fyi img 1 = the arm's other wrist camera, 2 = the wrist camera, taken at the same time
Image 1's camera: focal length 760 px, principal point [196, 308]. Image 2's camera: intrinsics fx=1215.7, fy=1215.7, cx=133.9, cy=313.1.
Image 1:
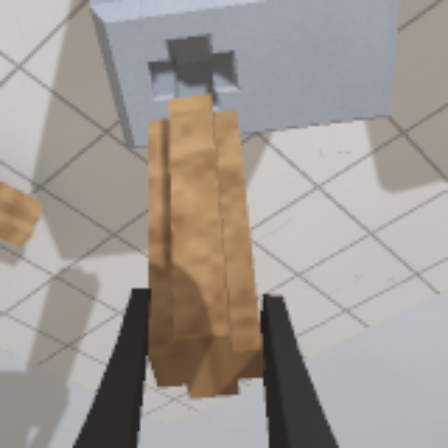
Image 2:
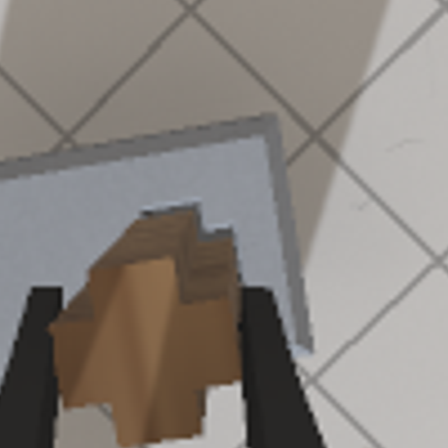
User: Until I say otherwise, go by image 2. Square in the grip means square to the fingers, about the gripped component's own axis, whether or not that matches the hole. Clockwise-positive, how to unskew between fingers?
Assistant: +10°
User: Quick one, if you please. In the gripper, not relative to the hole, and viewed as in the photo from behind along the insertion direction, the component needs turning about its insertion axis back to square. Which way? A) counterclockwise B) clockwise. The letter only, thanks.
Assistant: B
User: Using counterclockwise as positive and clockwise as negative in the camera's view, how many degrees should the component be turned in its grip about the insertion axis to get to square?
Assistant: -10°
